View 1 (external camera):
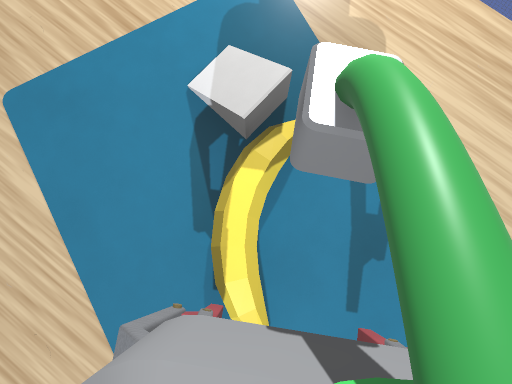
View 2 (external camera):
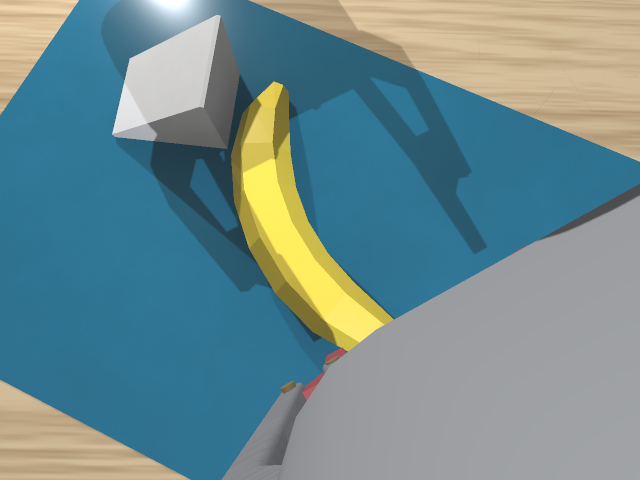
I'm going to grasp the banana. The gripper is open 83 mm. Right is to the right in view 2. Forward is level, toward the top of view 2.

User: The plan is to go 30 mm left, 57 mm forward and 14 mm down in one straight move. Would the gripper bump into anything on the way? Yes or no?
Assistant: Yes
